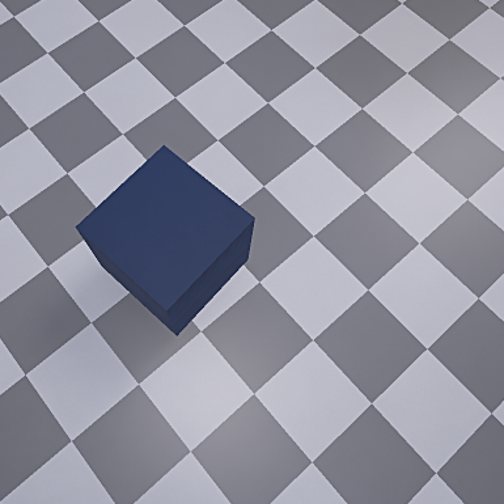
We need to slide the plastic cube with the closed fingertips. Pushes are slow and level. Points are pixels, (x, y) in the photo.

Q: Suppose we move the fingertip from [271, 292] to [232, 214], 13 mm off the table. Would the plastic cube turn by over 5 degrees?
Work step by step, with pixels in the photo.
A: In the photo, it goes mostly up.
The center of mass is at [170, 245]. Projected to the push's height, it's at [172, 251].
The push's line passes right of the center of mass.
Pushing up, right of the center of mass, turns it counterclockwise.
Answer: Yes.
